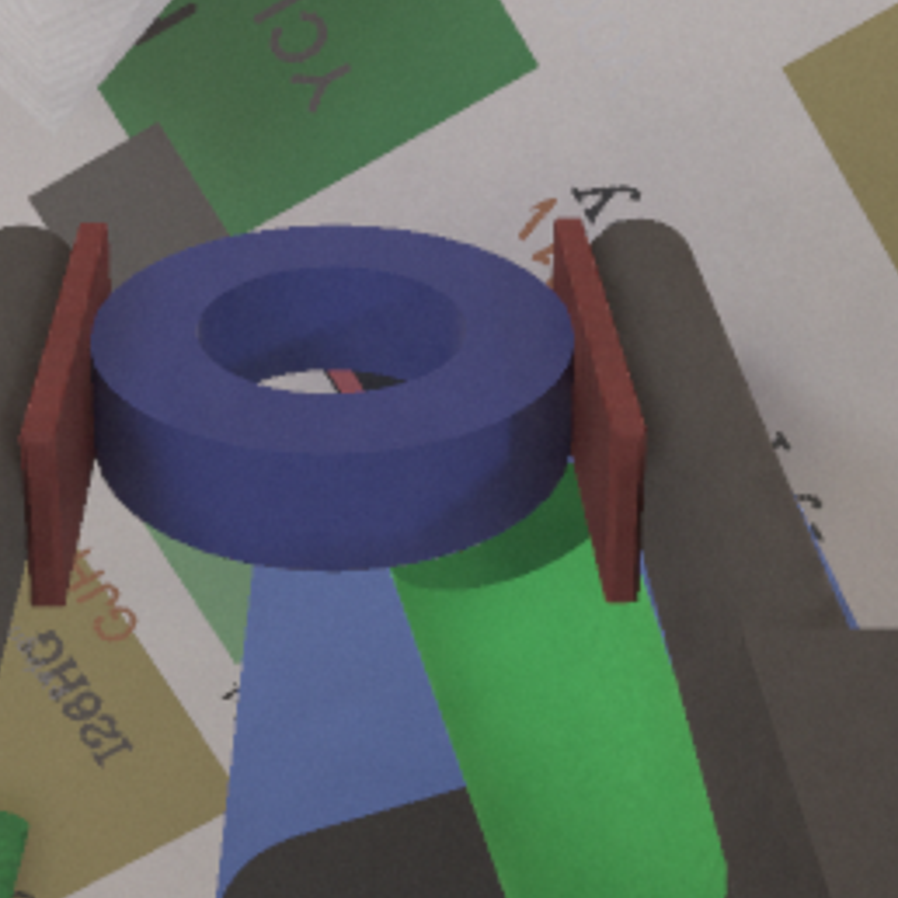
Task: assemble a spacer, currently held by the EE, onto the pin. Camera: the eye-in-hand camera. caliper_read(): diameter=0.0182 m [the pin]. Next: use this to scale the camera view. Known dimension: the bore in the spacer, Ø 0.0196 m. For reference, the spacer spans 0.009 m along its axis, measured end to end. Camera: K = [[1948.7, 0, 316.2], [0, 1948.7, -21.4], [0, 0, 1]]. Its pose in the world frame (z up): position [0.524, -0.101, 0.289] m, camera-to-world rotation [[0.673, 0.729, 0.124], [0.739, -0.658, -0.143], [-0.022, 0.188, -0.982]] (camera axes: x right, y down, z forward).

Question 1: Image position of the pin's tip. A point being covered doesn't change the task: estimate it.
(498, 522)

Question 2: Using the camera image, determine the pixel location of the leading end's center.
(332, 434)

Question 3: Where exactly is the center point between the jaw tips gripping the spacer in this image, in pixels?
(331, 292)

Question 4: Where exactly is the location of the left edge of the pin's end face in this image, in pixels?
(387, 562)

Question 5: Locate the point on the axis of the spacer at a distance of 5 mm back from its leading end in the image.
(332, 374)

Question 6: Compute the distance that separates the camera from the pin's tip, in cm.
15.6 cm

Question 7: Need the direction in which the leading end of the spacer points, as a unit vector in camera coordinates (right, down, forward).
[0.01, 0.95, 0.30]

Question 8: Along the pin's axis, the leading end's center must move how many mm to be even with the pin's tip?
13 mm

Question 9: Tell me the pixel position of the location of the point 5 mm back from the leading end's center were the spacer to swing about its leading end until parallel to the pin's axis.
(311, 374)

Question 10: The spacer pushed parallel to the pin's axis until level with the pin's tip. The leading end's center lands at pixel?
(386, 585)

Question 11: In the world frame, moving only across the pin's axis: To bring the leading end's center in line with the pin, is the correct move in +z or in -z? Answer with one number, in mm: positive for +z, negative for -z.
-5

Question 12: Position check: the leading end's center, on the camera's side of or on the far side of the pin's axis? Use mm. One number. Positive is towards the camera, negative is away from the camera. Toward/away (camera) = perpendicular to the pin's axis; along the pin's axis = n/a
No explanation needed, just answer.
3

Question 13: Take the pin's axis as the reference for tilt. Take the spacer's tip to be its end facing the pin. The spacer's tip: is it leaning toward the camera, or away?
away

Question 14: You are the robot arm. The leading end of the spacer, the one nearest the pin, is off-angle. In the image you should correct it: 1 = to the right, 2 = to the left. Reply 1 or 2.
1

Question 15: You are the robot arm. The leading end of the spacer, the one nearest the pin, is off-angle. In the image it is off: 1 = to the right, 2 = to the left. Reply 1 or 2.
2

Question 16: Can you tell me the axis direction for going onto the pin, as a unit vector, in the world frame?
[0.92, -0.40, 0.00]

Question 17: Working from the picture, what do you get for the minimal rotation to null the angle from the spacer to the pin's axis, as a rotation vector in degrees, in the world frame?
[-3, -6, 18]
